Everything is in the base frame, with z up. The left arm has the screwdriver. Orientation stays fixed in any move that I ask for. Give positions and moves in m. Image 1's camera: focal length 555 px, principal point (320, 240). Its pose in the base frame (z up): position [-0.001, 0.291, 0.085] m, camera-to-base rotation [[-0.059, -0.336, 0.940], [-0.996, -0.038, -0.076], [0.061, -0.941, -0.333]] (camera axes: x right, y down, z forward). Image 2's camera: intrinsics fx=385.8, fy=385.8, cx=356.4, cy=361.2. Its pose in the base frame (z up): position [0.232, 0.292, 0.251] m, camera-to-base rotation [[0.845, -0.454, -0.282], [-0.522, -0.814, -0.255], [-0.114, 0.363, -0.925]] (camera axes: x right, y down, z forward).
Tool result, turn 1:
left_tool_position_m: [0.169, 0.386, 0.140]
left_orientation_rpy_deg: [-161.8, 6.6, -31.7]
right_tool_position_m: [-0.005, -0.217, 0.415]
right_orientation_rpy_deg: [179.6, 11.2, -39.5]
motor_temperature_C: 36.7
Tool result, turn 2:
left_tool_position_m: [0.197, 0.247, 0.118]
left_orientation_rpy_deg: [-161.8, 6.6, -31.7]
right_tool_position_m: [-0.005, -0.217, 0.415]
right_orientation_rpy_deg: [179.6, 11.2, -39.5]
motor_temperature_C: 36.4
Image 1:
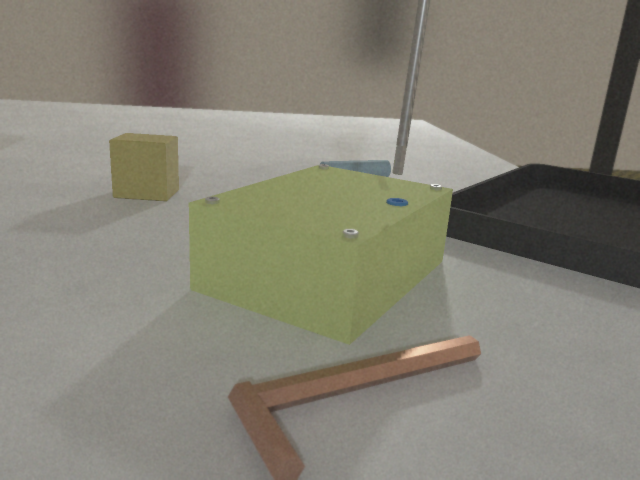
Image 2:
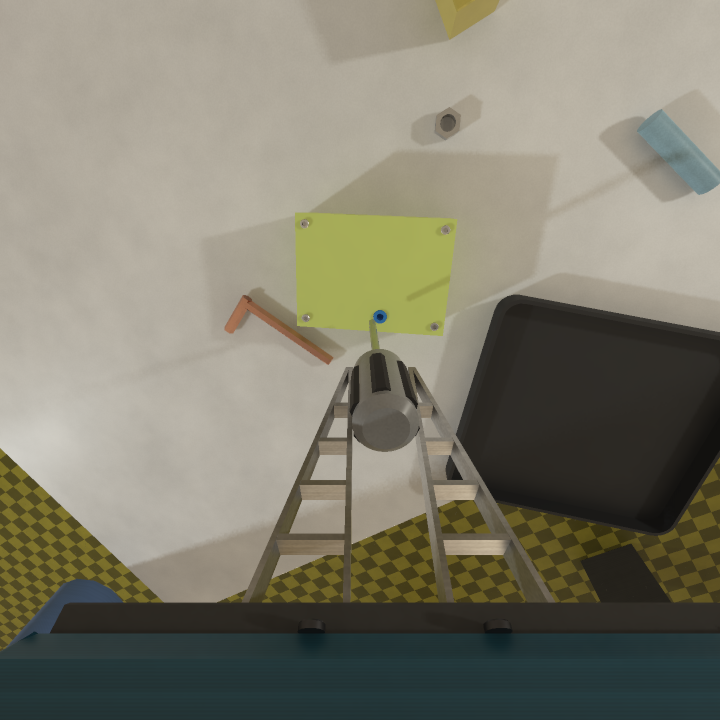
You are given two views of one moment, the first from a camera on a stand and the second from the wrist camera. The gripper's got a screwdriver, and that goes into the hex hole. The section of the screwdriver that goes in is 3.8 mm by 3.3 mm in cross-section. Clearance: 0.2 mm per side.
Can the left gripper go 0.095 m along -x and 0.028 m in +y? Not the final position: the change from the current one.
[-0.095, 0.028, 0.000]
